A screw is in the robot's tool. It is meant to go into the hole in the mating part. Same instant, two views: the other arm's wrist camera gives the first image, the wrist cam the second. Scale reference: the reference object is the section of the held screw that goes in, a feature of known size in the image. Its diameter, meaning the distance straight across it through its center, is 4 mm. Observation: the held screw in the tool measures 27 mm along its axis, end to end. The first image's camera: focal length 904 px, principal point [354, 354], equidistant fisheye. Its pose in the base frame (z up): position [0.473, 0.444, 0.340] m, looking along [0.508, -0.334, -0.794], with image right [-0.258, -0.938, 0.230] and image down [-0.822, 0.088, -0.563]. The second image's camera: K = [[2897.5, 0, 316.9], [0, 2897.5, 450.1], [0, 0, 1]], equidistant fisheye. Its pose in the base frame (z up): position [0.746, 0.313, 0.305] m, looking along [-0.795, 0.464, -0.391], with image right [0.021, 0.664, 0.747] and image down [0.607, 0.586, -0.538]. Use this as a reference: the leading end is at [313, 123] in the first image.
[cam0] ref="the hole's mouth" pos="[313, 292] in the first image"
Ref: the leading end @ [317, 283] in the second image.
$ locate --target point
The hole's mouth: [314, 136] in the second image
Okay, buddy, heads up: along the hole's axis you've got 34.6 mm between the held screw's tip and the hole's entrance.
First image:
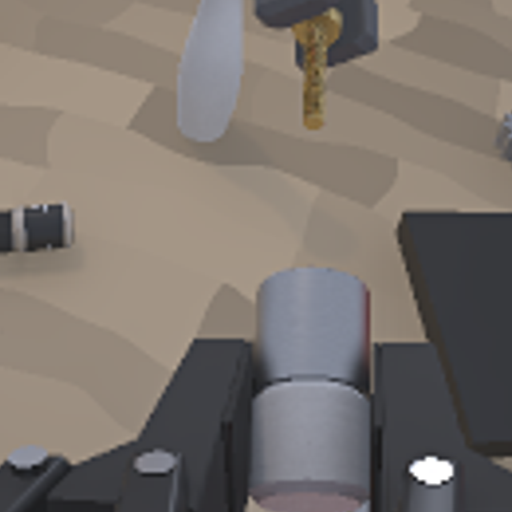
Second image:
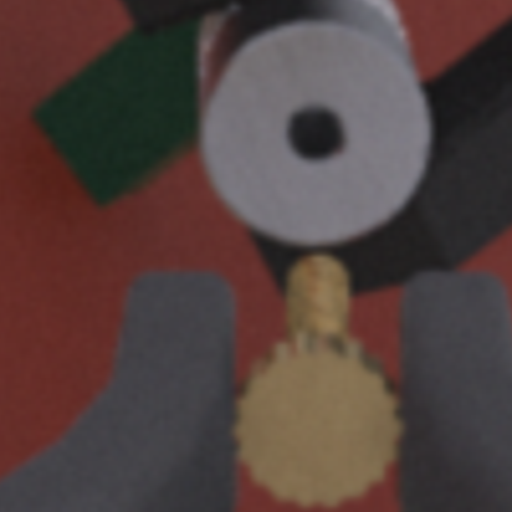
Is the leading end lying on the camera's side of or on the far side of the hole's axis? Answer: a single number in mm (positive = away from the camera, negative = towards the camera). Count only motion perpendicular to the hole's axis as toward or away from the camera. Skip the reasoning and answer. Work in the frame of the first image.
1.6
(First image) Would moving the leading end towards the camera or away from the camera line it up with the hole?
towards
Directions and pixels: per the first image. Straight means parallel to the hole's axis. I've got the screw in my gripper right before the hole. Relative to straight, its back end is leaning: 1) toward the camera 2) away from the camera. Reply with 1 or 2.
2
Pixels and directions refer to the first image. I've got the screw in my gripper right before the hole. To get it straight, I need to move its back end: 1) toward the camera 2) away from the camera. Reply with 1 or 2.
1
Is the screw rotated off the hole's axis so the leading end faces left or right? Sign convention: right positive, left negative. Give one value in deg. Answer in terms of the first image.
0
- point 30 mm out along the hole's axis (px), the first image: [316, 138]
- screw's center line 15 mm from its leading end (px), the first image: [315, 63]
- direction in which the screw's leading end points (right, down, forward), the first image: [0.00, 0.90, -0.43]
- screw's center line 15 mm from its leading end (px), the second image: [317, 359]
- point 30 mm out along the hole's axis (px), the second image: [331, 243]
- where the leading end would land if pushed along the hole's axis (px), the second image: [300, 154]
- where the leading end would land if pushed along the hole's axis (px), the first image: [309, 296]
